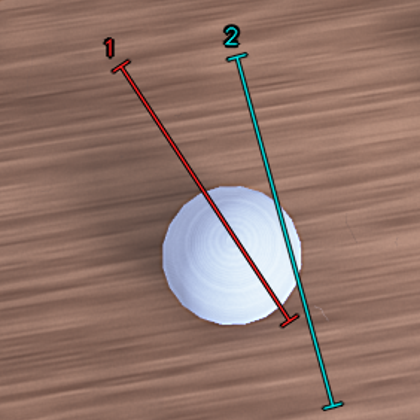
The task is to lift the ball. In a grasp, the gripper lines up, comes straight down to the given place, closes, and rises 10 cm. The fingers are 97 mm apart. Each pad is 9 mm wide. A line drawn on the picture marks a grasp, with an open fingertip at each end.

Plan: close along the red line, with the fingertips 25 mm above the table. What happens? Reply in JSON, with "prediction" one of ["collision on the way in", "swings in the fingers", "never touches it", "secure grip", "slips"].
{"prediction": "secure grip"}
